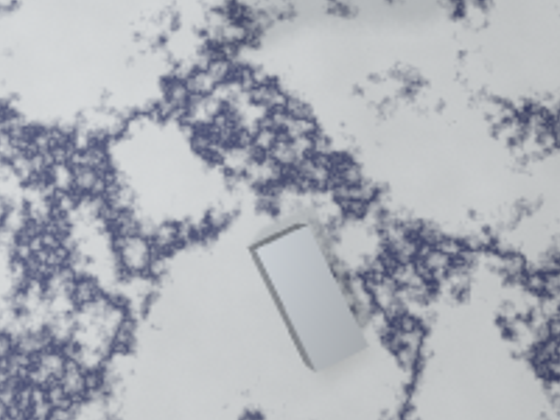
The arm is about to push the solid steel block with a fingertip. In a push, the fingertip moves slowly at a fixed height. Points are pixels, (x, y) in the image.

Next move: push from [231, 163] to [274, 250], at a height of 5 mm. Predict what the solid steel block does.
It slides along with almost no turn.
